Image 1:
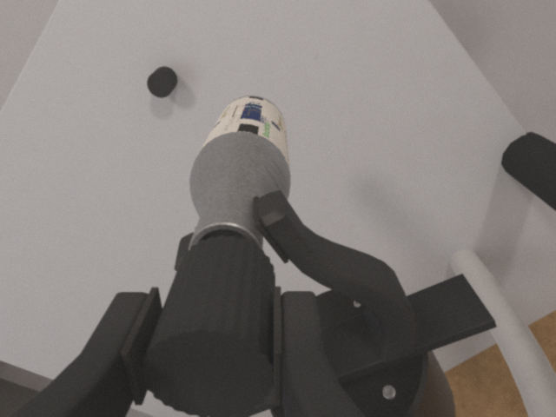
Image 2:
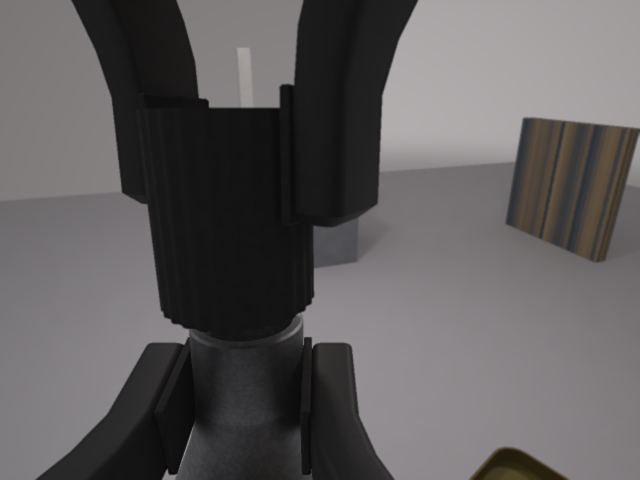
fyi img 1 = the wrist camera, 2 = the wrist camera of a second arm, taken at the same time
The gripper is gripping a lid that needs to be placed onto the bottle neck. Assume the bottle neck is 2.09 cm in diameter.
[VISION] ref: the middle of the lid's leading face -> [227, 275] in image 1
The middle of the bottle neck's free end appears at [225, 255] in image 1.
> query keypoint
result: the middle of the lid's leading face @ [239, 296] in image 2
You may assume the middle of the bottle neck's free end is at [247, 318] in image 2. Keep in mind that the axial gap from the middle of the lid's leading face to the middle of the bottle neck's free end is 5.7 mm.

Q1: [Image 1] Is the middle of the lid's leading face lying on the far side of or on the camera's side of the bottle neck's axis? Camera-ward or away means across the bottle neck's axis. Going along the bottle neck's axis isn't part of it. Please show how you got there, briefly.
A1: Image 1: leading end at [227, 275], bottle neck at [225, 255]
Image 2: leading end at [239, 296], bottle neck at [247, 318]
Let g be the gap along the axis, d the offset away from image 1's camera, and s the offset to the right in image 1
s ≈ 1.6 mm
In image 1 it looks 5.4 mm out along the axis: 0.58 g + 0.81 d - 0.01 s = 5.4
In image 2 it looks 3.9 mm out along the axis: 0.9 g - 0.26 d - 0.35 s = 3.9
Solving: g = 5.7 mm, d = 2.6 mm
Answer: far side
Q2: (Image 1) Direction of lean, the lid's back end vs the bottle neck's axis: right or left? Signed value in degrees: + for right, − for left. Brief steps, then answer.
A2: Leading end at [227, 275]
30 mm back along its center line: [209, 372]
If it were straight, that would be at [209, 370]
The difference has a component of 0.7 px right
At about 5.07 px/mm, that's 0.7 / 5.07 = 0.1 mm
Its back end leans asin(0.1 / 30) = 0° that way
Answer: 0
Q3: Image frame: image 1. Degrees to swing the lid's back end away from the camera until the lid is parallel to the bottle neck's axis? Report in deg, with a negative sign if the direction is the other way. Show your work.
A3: If it were straight, the lid would be seen about 39° from end-on
It's seen about 40° from end-on
Its back end leans 40 - 39 = 1° away from the camera, so its leading end points towards the camera
Answer: -1
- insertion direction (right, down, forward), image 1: [-0.01, -0.46, 0.89]
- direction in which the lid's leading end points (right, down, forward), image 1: [-0.01, -0.48, 0.88]
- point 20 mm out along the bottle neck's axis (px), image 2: [241, 212]
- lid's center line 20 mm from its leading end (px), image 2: [232, 182]
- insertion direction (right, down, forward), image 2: [0.00, 0.96, 0.26]
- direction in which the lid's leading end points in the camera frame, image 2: [0.01, 0.96, 0.28]
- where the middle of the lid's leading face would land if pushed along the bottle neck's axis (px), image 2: [241, 325]
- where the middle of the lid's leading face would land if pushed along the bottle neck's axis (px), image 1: [229, 263]
